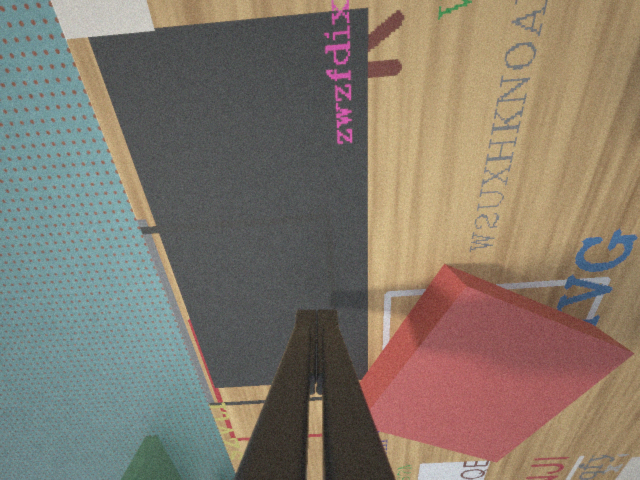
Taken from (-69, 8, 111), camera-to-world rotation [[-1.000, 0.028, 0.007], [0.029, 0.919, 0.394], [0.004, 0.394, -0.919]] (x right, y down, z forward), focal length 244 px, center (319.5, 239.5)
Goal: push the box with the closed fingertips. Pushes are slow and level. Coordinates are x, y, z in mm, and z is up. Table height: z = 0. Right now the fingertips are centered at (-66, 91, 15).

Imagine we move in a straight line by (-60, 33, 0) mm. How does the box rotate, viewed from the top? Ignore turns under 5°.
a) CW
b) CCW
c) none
c
